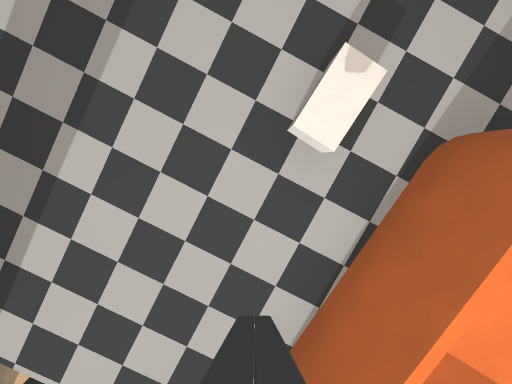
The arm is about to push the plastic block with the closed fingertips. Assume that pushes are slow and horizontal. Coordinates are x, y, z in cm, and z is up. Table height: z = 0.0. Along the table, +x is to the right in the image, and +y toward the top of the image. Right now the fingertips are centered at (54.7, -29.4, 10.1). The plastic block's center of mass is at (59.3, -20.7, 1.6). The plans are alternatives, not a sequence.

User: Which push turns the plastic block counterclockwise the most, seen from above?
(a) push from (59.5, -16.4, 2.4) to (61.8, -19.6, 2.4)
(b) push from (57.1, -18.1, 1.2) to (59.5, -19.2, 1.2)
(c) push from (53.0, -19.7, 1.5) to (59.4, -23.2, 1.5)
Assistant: (c)

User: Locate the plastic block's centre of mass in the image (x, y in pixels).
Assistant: (332, 103)

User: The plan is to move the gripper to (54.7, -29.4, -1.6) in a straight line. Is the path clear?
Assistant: No.
